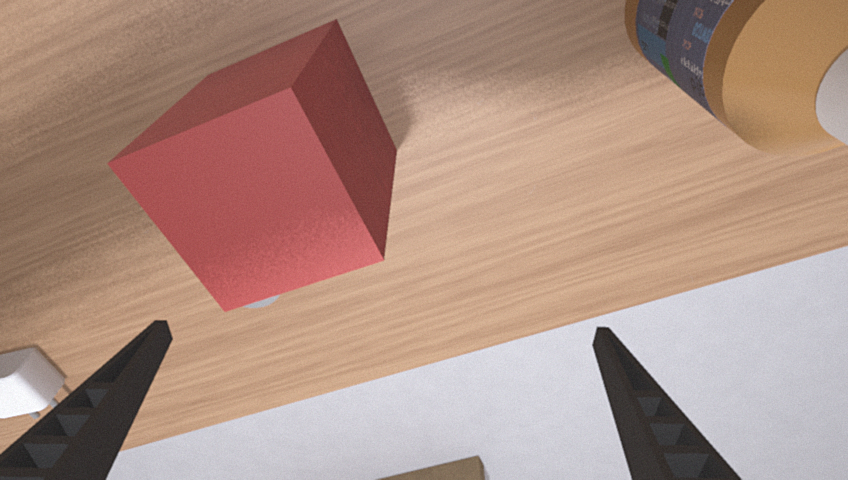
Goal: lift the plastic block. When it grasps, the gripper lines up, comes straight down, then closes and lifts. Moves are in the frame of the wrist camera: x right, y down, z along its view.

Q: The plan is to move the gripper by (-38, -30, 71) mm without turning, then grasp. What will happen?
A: It's held firmly, and lifts cleanly.

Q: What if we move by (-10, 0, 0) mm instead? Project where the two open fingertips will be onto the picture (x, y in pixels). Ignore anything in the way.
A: (128, 329) and (552, 336)

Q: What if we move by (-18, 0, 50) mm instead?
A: (187, 304) and (494, 309)

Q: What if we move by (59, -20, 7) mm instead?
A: (410, 246) and (814, 252)

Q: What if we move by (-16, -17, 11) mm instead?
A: (130, 259) and (522, 264)
